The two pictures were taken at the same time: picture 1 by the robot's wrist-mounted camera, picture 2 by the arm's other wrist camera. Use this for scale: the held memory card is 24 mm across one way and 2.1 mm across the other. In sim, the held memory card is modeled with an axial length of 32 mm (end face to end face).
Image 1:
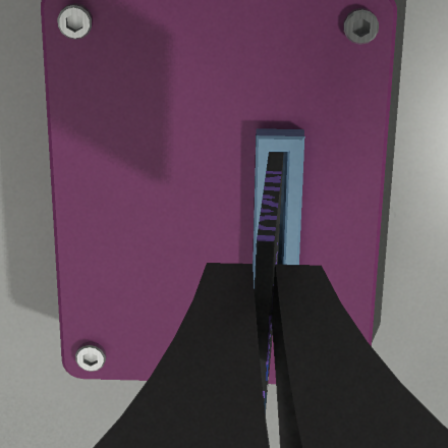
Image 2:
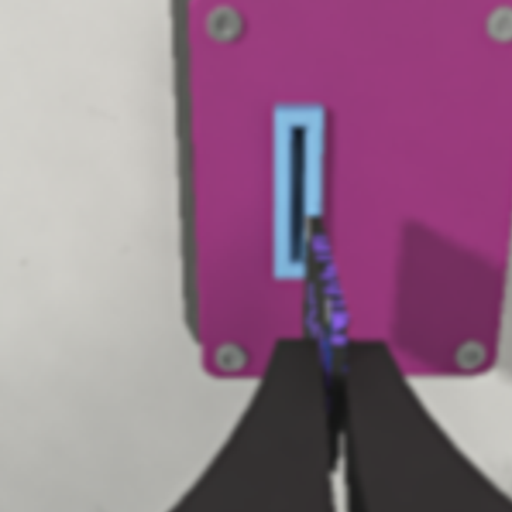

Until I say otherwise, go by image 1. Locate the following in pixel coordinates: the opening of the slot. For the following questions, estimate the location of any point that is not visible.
(277, 223)

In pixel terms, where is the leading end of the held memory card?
(272, 230)

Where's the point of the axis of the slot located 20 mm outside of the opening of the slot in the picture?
(278, 277)

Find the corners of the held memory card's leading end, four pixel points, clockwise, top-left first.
(268, 151), (283, 152), (275, 304), (261, 303)

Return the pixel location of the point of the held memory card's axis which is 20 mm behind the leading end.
(265, 288)

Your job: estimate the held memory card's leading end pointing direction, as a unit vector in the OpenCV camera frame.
[0.09, -0.42, 0.90]

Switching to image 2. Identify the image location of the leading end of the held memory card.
(310, 286)

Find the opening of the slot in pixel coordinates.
(298, 198)

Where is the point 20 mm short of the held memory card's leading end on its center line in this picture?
(325, 351)

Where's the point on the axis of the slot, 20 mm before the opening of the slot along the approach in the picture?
(303, 246)

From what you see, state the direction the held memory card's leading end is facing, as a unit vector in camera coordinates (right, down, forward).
[-0.08, -0.51, 0.86]

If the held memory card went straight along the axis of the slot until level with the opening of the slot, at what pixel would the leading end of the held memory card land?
(304, 238)

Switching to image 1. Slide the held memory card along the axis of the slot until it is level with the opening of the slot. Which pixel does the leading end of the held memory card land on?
(271, 181)

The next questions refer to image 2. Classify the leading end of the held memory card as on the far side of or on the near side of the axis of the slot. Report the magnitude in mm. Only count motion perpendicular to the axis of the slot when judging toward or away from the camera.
far side, 7.3 mm

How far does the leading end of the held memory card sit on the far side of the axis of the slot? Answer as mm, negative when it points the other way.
7.3

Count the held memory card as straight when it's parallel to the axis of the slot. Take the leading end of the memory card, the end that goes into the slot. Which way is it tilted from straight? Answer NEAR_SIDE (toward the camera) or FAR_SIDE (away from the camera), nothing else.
NEAR_SIDE

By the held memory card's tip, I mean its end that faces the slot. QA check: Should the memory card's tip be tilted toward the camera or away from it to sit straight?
The tip should be tilted 2° away from the camera.

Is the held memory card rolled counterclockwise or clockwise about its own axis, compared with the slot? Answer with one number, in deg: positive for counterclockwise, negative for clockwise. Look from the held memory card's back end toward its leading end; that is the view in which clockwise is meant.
-1

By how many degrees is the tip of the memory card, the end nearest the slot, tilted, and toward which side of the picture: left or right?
3° to the left

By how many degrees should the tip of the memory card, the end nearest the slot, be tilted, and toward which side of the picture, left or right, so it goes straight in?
3° to the right

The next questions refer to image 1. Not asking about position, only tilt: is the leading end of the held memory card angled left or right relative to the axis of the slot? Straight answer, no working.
right

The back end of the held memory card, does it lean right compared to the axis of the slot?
no
